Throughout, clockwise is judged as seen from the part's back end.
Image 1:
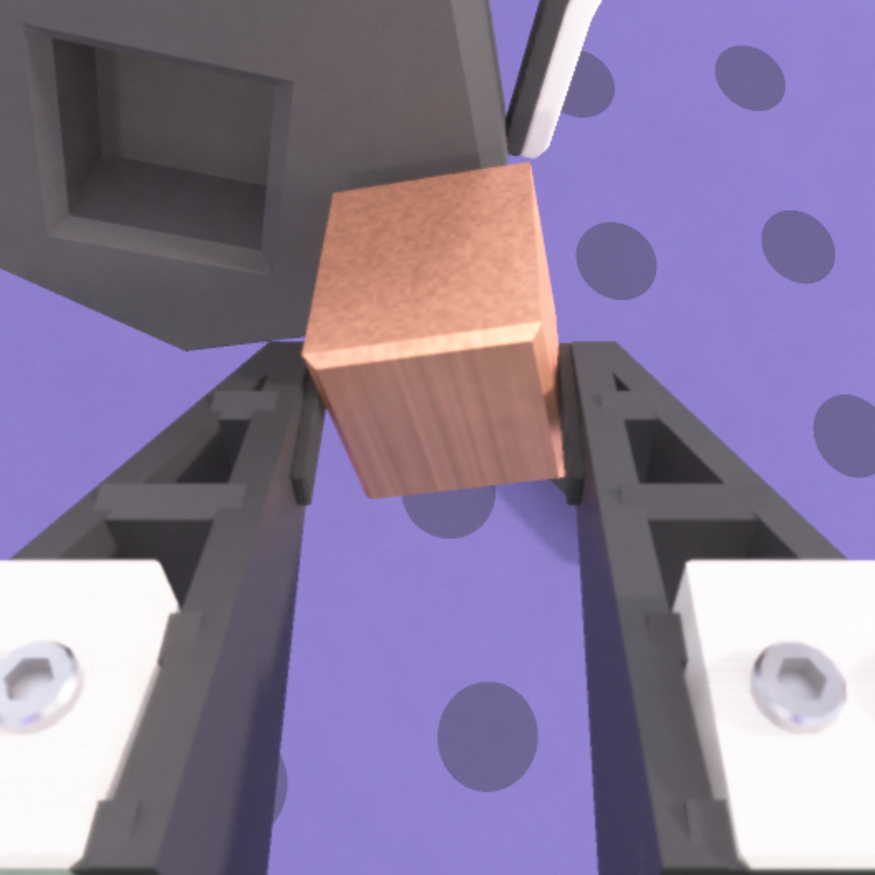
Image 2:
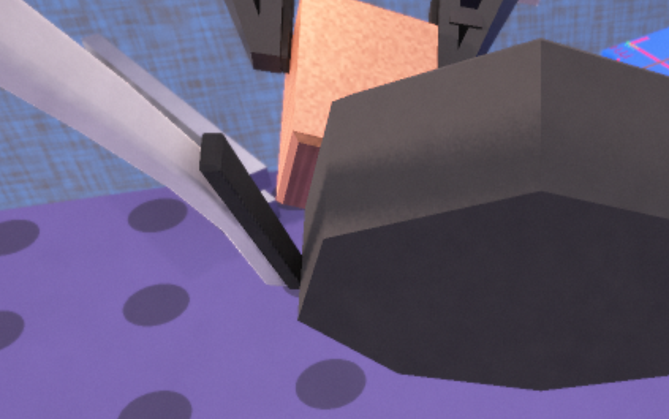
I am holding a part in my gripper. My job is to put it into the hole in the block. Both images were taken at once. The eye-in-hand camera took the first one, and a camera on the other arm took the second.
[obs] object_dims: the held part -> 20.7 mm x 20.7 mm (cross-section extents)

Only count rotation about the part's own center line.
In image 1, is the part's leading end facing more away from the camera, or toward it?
Away

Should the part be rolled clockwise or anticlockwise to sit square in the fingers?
Clockwise

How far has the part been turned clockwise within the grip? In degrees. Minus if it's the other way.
-11
